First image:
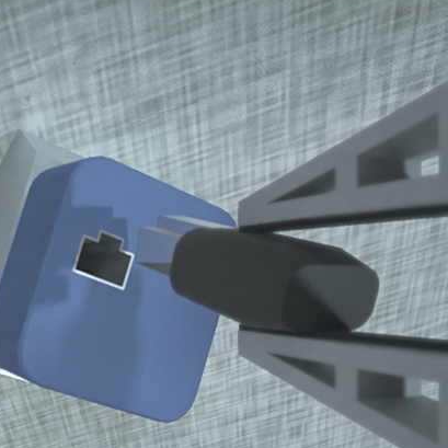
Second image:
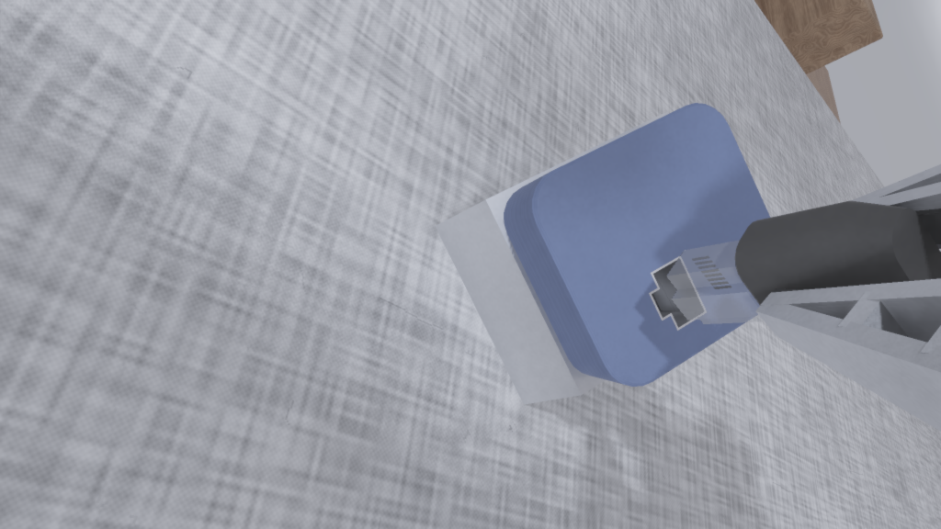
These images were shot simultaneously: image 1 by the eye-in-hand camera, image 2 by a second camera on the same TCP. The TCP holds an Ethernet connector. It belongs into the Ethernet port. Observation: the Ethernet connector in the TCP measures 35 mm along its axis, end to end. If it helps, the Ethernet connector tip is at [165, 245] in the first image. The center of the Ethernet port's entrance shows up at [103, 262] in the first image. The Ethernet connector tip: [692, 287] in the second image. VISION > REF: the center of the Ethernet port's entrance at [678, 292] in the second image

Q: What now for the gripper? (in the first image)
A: Tilt the Ethernet connector's tail end 11.7° up in the image and 6.5° farther from the camera, pivoting on its tip. Turn it 17.8° clockwise, as seen from its tail end. Shift the Ethernet connector 3.4 mm down in the image and 4.6 mm closer to the camera. Then guide it straight in.
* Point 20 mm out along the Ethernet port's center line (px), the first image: [175, 264]
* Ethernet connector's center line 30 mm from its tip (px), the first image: [297, 288]
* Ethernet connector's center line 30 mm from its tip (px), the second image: [878, 266]
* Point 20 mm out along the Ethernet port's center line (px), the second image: [753, 291]
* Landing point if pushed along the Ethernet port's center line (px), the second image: [653, 288]
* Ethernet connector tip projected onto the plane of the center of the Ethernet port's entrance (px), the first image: [123, 245]
